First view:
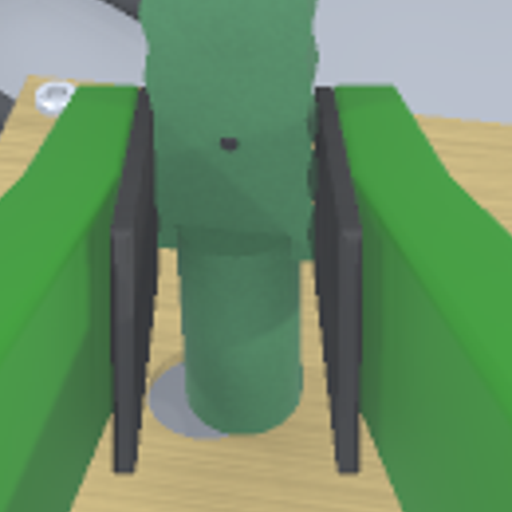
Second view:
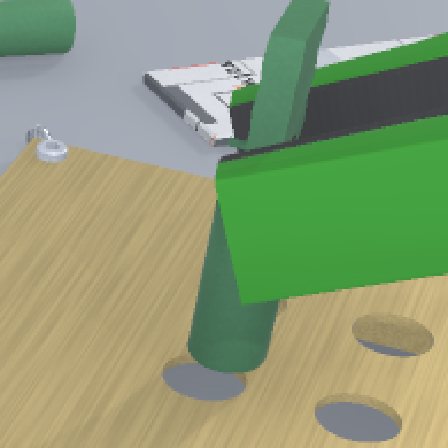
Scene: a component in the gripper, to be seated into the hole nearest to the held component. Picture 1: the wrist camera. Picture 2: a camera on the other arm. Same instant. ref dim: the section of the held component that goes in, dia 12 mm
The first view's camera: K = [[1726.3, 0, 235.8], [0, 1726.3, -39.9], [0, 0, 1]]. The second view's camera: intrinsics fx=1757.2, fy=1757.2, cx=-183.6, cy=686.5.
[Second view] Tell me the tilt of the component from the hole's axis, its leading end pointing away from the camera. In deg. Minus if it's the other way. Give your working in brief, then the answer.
Leading end at (226, 352)
50 mm back along its center line: (297, 30)
If it were straight, that would be at (297, 27)
The difference has a component of 3.1 px towards the camera
At about 2.98 px/mm, that's 3.1 / 2.98 = 1.0 mm
Its rear end leans asin(1.0 / 50) = 1° that way, so its leading end points away from the camera
Answer: +1
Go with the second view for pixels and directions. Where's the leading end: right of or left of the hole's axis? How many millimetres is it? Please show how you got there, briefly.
Leading end at (226, 352), hole at (204, 377)
Gap along the axis ≈ 2.6 mm
Pushed straight in, it lands at (223, 366)
Its miss has a component of 16.3 px right
Scale that way ≈ 6.68 px/mm
Offset = 16.3 / 6.68 = 2.4 mm
Answer: right, 2.4 mm
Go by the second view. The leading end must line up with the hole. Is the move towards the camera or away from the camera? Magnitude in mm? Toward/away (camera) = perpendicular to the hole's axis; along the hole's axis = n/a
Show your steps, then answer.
The second view: leading end at (226, 352), hole at (204, 377)
The first view: leading end at (244, 392), hole at (207, 391)
Let g be the gap along the axis, d the offset away from the second view's camera, and s the offset to the right in the second view
s ≈ 2.4 mm
In the second view it looks 4.2 mm out along the axis: 0.85 g + 0.53 d = 4.2
In the first view it looks 3.7 mm across the axis (right is positive): 1.0 d - 0.05 s = 3.7
Solving: g = 2.6 mm, d = 3.8 mm
Answer: towards, 3.8 mm
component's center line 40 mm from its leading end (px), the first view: (232, 81)
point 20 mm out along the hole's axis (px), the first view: (204, 249)
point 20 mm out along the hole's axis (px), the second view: (229, 258)
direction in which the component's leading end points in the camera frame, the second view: [-0.03, 0.72, 0.70]
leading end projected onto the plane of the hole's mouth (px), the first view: (244, 409)
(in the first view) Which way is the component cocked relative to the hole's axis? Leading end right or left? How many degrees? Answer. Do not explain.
right, 1°
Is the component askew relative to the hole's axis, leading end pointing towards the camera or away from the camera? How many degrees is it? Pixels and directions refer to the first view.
0°
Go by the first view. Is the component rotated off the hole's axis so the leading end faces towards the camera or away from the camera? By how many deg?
0°
